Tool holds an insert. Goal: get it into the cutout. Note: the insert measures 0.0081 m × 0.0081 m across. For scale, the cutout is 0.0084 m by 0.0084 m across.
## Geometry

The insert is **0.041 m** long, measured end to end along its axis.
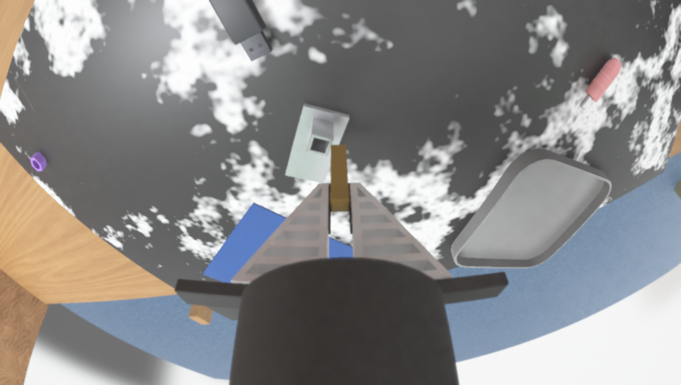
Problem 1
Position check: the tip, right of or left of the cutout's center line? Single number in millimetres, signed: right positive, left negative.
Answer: 10
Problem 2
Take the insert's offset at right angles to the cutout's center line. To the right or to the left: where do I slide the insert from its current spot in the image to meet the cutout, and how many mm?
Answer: To the left, 10 mm
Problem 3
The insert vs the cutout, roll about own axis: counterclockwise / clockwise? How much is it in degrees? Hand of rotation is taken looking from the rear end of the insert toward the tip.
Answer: 18.7° counterclockwise
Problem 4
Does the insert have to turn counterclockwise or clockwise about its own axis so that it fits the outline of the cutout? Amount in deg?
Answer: 18.7° clockwise
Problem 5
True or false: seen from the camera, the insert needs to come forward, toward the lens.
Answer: True
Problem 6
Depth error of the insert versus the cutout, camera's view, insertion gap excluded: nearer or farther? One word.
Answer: farther
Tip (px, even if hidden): [338, 150]
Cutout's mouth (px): [319, 145]
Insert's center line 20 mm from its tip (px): [339, 174]
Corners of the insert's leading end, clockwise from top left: [331, 145], [345, 144], [345, 155], [332, 155]
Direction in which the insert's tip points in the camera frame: [-0.02, -0.70, 0.71]
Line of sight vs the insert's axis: 36.1°
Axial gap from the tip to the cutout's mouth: 0 mm
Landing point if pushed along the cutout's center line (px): [338, 150]
